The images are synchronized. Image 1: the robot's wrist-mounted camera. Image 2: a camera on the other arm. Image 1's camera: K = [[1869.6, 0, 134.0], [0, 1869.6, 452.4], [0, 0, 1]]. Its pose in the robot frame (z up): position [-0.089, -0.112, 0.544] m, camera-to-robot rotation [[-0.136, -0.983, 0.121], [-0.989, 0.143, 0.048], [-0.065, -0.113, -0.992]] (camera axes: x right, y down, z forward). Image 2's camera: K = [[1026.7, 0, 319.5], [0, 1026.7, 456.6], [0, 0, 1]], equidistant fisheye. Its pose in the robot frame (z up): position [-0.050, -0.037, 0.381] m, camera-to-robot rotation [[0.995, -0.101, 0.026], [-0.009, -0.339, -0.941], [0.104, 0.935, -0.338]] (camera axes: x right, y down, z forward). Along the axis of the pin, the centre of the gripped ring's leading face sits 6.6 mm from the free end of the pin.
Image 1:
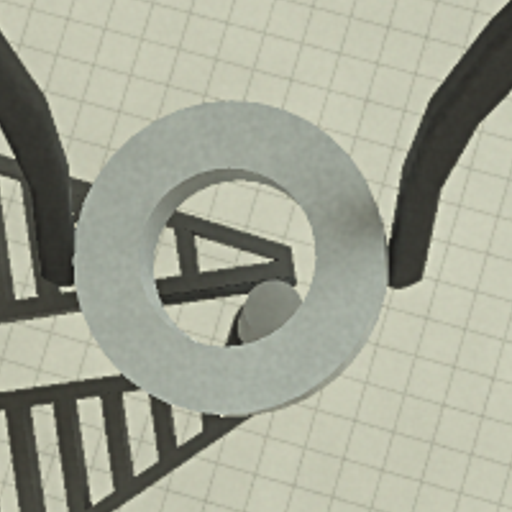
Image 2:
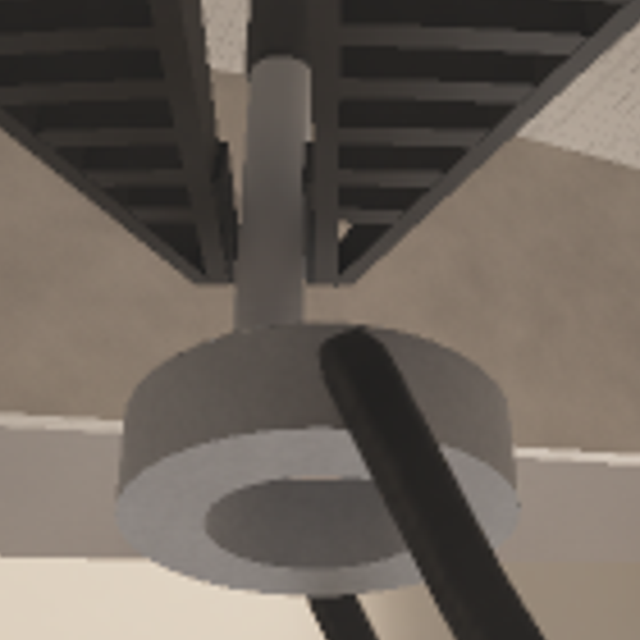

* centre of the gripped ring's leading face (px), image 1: [237, 266]
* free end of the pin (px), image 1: [273, 309]
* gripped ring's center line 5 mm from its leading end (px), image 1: [231, 261]
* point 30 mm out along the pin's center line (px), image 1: [287, 287]
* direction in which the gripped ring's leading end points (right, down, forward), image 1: [0.19, 0.00, 0.98]
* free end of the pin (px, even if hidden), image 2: [265, 374]
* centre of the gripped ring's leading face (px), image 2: [317, 431]
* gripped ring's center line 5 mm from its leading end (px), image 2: [317, 486]
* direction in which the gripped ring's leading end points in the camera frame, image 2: [-0.01, -0.88, 0.47]
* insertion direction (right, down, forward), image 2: [0.02, -0.95, 0.33]
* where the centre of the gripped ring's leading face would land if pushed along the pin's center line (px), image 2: [318, 358]
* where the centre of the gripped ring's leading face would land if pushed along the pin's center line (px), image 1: [236, 271]

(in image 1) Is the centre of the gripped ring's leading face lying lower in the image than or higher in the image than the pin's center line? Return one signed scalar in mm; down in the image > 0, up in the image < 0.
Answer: -4.2

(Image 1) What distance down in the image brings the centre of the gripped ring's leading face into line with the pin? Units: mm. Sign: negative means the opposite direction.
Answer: 4.2

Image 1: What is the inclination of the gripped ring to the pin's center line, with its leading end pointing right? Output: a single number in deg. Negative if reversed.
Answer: 9

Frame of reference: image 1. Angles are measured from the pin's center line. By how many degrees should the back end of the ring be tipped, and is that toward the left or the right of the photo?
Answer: 9°, toward the right.

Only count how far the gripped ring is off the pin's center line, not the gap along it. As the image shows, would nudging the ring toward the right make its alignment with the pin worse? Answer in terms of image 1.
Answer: No
